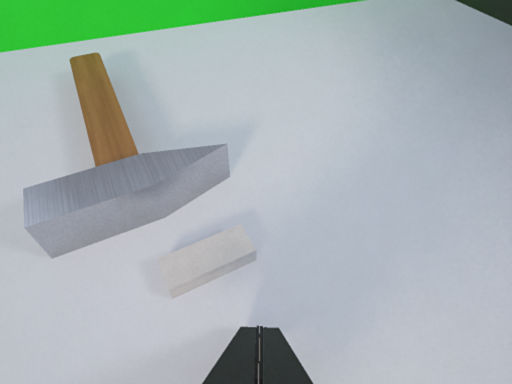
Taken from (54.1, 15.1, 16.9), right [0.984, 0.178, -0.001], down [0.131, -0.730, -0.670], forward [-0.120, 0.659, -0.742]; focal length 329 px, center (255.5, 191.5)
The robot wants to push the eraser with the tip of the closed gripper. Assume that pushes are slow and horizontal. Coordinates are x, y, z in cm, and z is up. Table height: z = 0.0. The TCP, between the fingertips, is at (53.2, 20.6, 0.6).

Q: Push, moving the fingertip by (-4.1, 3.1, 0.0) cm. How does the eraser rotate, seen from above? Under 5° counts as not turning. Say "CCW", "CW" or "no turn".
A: CW

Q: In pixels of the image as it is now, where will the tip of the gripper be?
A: (197, 264)
